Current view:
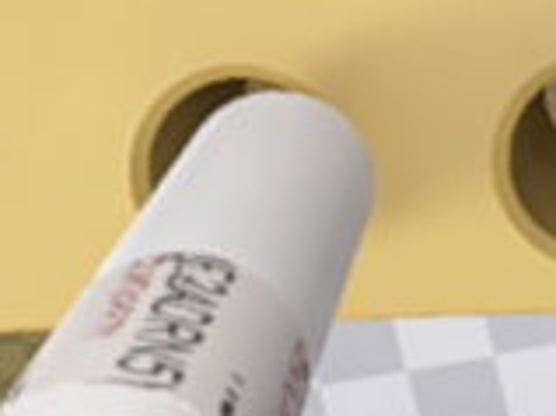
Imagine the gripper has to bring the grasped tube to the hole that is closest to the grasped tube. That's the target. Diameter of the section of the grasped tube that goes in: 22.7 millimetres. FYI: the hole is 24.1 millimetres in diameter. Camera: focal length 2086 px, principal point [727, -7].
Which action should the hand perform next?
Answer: Swing the grasped tube's tail end 4° to the left and 4° toward the top of the picture, pivoting on its tip. Move the grasped tube 6.8 mm to the left and 0.9 mm toward the bottom of the picture. Then slide it straight in.
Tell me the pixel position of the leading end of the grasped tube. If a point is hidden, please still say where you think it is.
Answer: [281, 181]
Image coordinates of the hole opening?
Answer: [240, 174]
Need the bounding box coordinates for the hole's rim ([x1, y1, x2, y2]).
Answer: [144, 79, 337, 268]
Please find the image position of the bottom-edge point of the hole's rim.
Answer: [243, 269]
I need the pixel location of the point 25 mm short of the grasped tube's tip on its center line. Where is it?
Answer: [247, 245]
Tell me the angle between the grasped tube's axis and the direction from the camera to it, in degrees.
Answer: 18
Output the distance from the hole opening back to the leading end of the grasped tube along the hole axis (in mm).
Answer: 8.3
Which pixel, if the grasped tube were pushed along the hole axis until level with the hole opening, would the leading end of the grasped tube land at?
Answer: [295, 167]
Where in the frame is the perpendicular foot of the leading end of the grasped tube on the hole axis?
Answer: [225, 189]
